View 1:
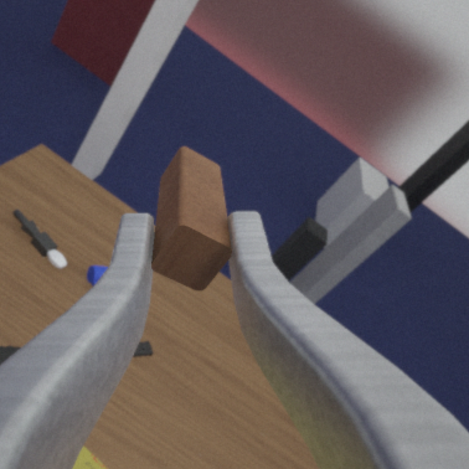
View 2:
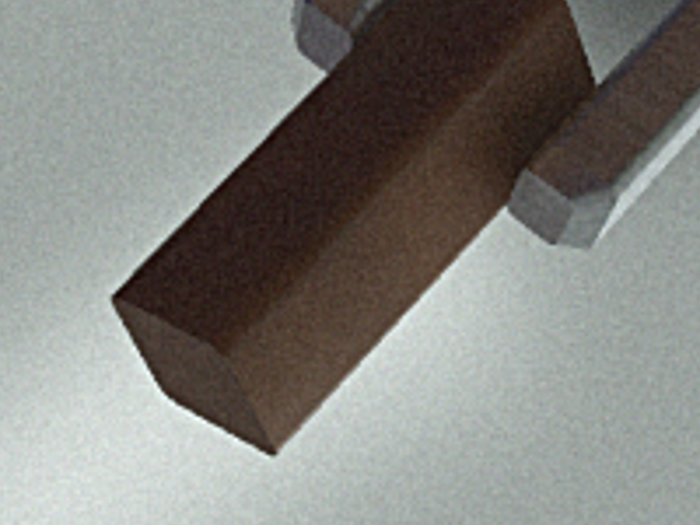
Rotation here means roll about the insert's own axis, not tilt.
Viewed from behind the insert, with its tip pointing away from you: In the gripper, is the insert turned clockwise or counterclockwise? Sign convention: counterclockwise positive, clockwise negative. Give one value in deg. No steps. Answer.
-32
